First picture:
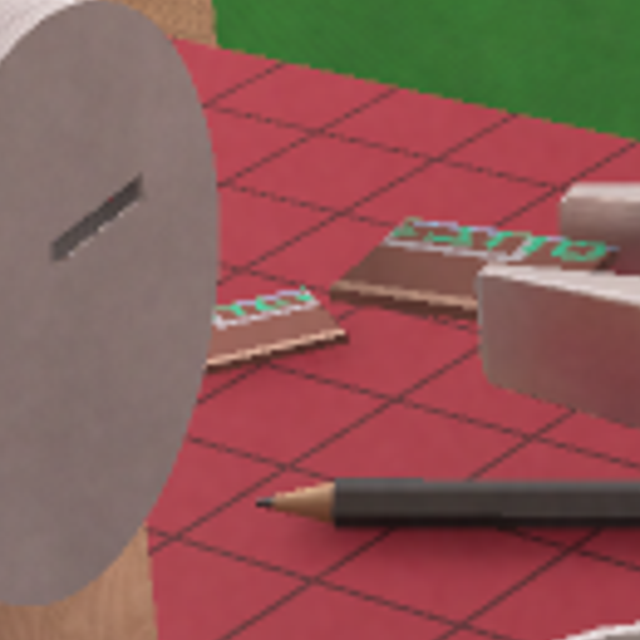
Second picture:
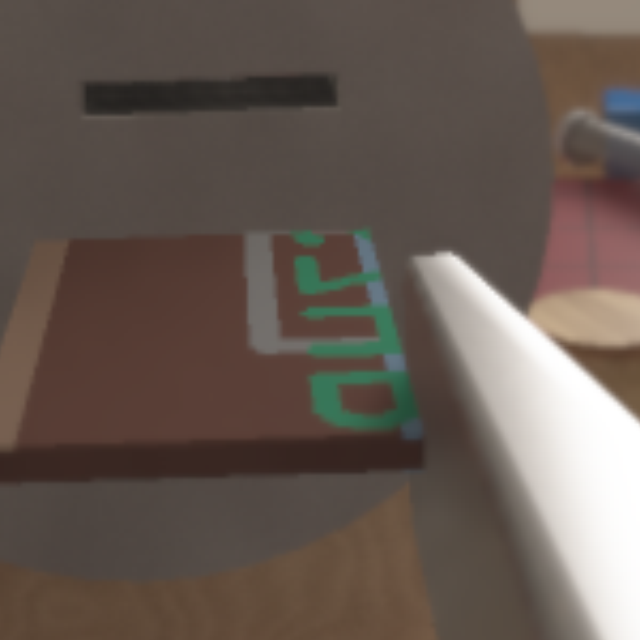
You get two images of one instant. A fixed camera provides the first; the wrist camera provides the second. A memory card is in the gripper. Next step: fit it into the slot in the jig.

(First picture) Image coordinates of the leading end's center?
(368, 259)

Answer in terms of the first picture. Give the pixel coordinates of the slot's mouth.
(98, 220)

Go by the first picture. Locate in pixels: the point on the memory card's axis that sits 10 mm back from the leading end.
(434, 268)

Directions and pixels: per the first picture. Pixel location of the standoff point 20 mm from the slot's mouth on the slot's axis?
(223, 237)

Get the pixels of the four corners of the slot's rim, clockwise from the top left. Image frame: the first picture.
(52, 244), (141, 175), (143, 196), (54, 266)

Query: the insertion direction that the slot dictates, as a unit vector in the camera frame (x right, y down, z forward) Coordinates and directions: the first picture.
[-0.89, -0.10, 0.44]

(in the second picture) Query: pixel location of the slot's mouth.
(210, 96)

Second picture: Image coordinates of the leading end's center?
(202, 248)

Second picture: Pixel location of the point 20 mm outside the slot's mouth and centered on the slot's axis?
(208, 154)

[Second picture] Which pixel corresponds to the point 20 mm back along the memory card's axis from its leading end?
(198, 364)

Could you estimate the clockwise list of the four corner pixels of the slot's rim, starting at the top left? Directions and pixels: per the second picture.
(82, 84), (337, 75), (338, 107), (84, 116)

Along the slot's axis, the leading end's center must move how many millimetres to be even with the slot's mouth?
42.7 mm

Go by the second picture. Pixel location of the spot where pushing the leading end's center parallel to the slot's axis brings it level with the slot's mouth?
(207, 98)

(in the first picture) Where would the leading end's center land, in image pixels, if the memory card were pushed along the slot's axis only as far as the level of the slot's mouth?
(97, 222)
